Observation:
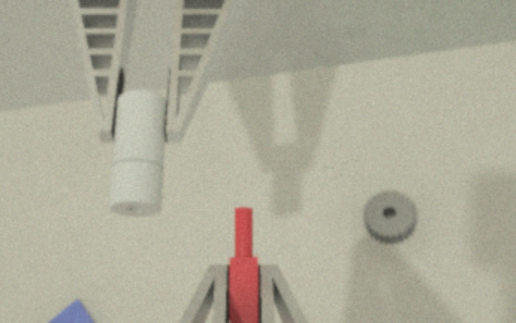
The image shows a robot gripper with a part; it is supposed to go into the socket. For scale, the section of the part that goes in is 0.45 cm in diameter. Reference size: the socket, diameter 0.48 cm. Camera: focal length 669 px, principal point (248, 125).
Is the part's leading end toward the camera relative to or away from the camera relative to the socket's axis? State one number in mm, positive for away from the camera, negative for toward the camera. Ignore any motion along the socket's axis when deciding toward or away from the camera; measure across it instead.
-42.6
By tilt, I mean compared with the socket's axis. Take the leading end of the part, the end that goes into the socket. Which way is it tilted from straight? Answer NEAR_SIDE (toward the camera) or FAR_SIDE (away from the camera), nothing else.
NEAR_SIDE
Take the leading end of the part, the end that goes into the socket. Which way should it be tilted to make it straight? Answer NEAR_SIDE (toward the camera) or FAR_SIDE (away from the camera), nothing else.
FAR_SIDE
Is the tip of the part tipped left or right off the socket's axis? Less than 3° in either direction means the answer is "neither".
neither
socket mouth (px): (135, 209)
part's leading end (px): (243, 208)
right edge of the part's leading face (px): (252, 208)
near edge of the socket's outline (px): (134, 207)
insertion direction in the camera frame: [0.00, -0.91, 0.41]
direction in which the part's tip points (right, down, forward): [0.00, -0.98, 0.20]
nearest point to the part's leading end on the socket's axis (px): (132, 246)
